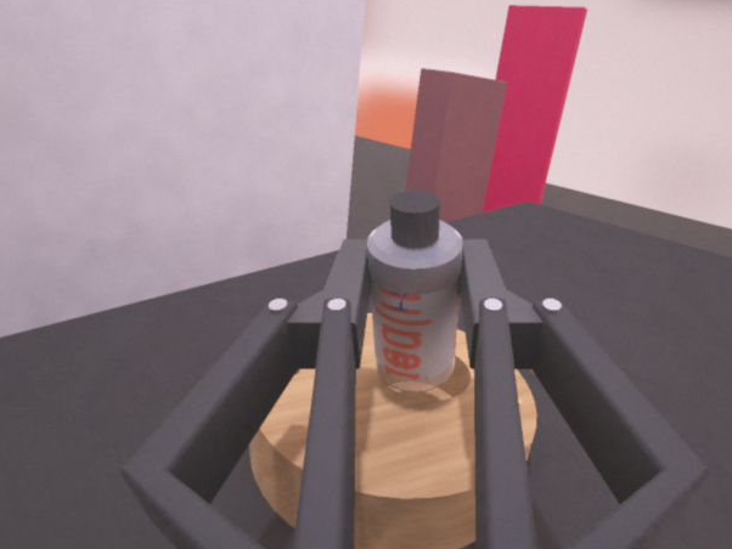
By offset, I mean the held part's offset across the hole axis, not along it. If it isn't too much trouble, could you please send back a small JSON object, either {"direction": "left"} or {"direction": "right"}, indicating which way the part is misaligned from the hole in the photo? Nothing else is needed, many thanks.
{"direction": "left"}
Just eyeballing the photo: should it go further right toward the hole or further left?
It should go further right.
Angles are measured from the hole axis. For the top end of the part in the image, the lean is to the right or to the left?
left
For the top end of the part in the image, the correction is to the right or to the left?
right
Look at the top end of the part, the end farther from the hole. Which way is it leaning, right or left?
Left
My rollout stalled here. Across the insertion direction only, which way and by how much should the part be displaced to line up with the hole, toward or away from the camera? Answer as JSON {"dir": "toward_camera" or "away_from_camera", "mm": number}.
{"dir": "away_from_camera", "mm": 6.1}
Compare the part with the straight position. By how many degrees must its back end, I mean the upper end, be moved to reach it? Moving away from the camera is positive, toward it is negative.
+14°
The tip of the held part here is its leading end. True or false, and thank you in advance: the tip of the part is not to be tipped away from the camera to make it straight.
True
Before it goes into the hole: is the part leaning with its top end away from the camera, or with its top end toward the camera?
toward
